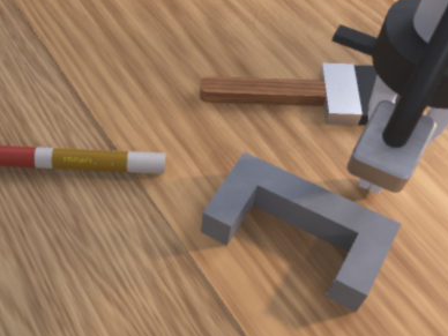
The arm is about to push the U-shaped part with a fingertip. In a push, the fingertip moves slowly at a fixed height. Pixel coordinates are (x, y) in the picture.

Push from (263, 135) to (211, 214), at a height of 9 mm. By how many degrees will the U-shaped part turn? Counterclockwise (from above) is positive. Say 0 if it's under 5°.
33
